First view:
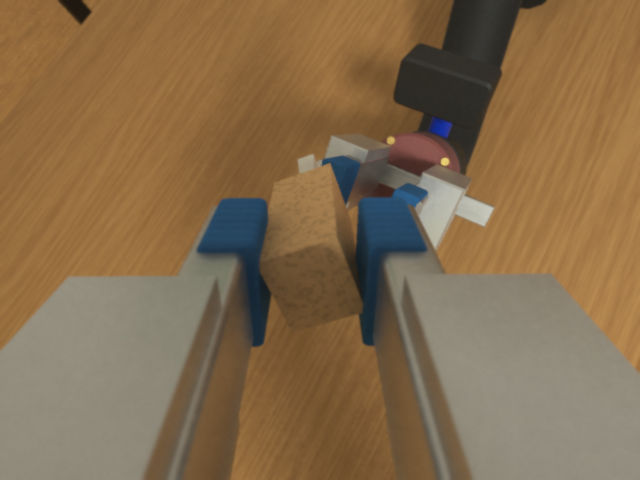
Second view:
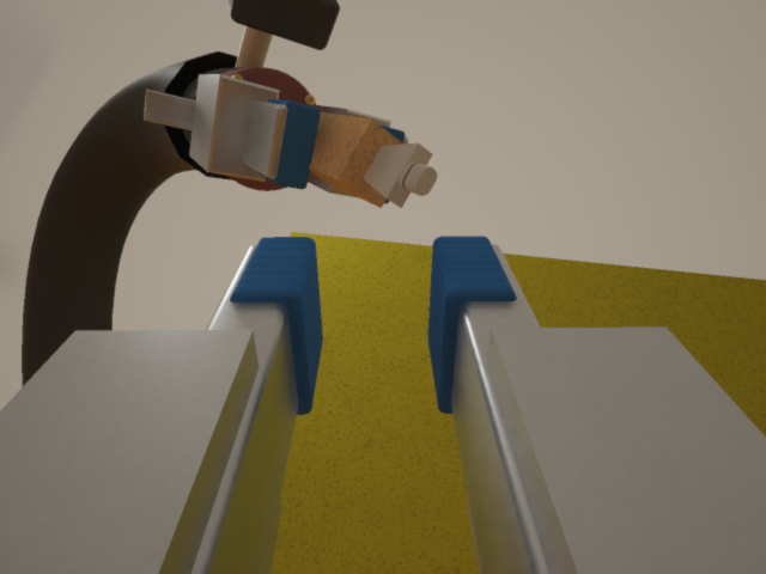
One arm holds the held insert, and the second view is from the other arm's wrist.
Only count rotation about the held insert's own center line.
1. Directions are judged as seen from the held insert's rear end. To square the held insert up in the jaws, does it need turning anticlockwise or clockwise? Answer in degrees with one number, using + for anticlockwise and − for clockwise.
-19.9
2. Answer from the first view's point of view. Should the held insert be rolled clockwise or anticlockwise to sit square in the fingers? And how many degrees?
clockwise, 19.9 degrees
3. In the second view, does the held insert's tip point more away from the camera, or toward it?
toward
